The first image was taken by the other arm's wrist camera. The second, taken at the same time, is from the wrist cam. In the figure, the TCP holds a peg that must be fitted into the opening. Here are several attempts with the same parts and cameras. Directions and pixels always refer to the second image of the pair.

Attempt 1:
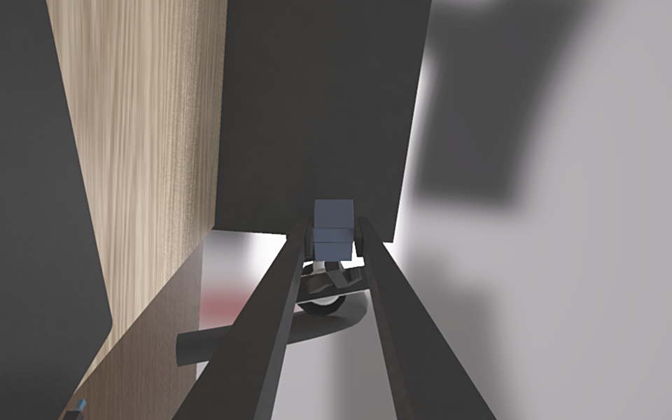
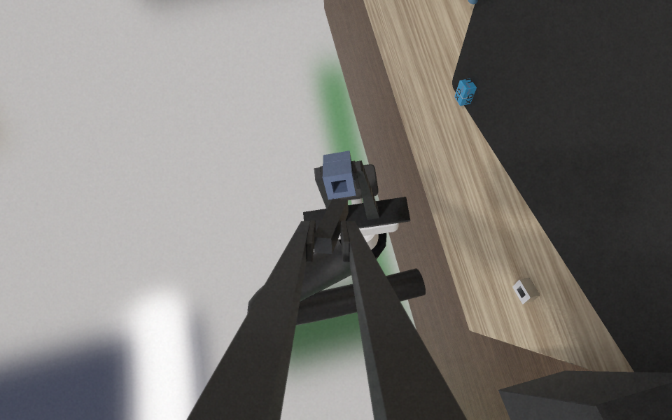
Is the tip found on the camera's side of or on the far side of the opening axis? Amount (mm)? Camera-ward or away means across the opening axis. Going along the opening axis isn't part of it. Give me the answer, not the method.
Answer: 7.2 mm to the camera's side

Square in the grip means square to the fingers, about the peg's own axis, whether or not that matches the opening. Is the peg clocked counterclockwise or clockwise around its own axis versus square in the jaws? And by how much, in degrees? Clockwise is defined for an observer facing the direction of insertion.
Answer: 4 deg counterclockwise
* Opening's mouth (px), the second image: (339, 186)
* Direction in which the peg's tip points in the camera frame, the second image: [0.22, -0.47, 0.85]

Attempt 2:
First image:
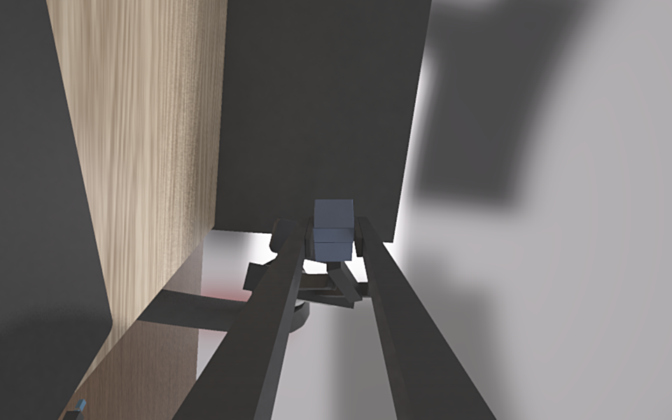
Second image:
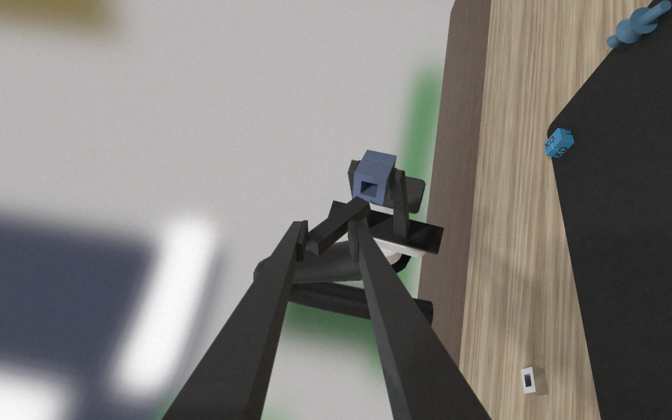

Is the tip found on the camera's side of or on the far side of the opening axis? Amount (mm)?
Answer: 1.5 mm to the far side

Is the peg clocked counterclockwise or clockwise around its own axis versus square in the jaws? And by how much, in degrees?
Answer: 0 deg
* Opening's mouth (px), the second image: (368, 189)
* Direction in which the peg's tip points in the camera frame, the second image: [0.65, -0.49, 0.58]

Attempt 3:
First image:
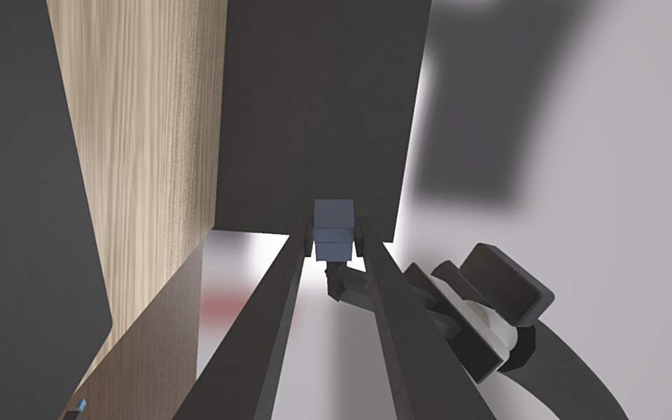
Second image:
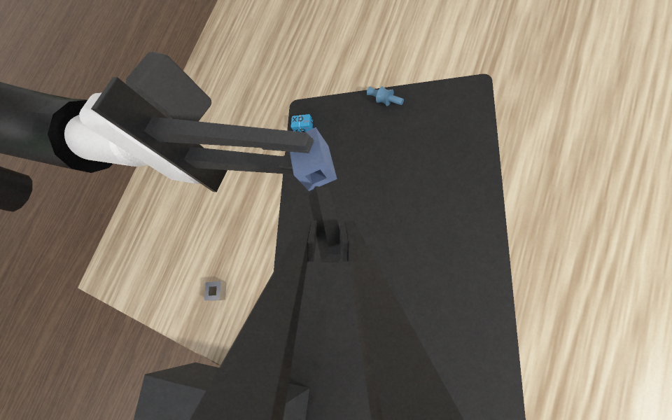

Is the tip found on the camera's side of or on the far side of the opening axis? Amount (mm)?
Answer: 1.5 mm to the camera's side

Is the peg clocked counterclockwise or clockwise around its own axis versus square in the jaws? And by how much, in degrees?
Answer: 28 deg clockwise
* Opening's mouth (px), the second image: (316, 177)
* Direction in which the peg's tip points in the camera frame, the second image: [-0.20, -0.83, 0.52]

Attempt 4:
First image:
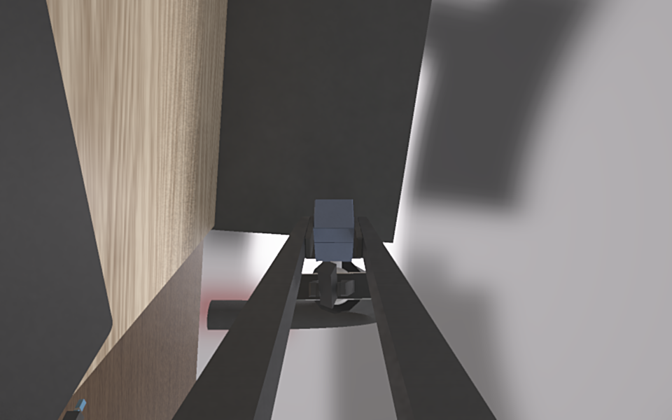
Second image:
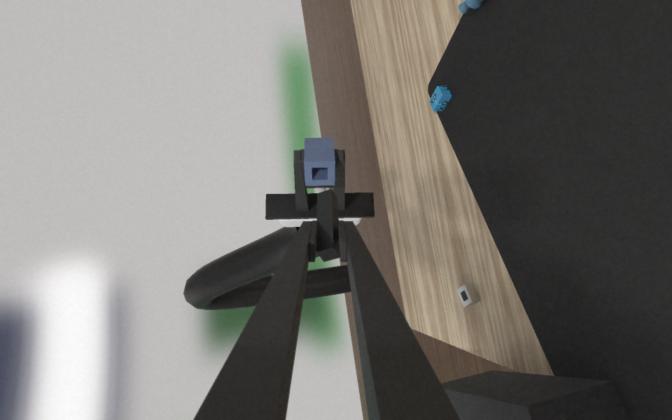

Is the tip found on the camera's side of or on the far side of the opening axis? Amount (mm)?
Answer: 2.6 mm to the camera's side

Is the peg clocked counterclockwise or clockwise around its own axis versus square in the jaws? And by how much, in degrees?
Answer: 23 deg counterclockwise
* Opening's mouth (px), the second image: (319, 173)
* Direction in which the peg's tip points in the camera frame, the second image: [-0.03, -0.72, 0.70]

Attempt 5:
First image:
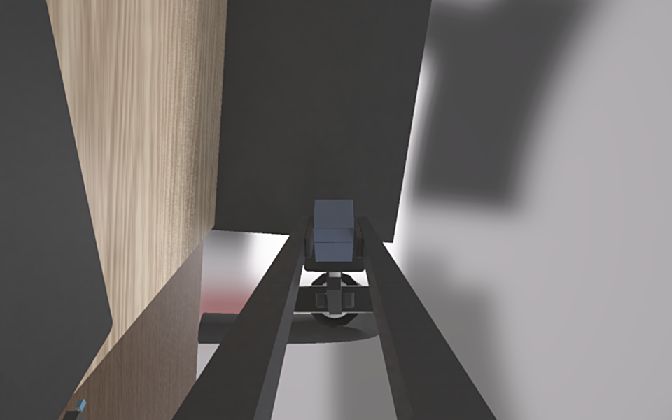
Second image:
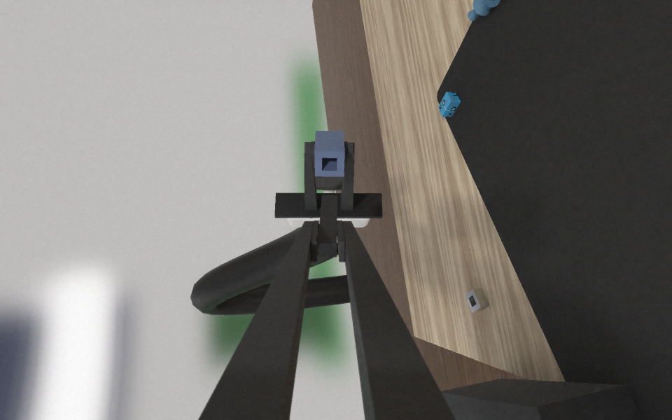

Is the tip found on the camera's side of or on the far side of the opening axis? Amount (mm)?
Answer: 3.4 mm to the far side

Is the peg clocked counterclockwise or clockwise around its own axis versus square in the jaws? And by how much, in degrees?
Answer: 1 deg counterclockwise
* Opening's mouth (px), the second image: (329, 164)
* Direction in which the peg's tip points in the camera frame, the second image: [0.01, -0.59, 0.80]

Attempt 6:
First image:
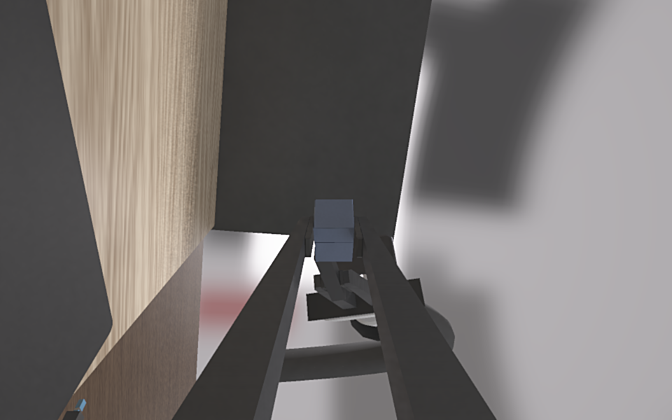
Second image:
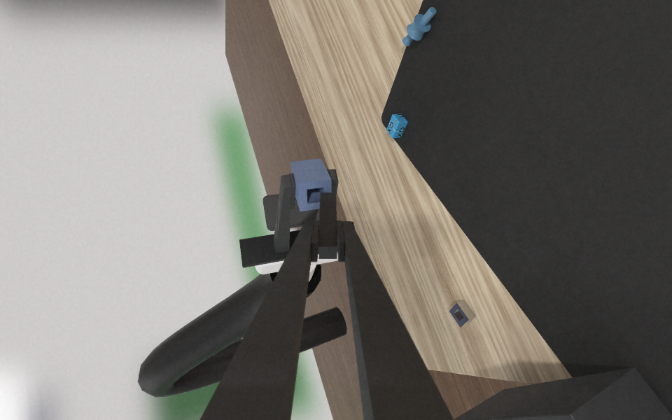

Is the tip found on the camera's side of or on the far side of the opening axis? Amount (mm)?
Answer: 2.7 mm to the far side

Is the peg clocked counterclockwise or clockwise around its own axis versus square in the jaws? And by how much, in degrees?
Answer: 0 deg
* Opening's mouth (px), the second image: (315, 195)
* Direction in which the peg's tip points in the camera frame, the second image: [-0.02, -0.66, 0.75]
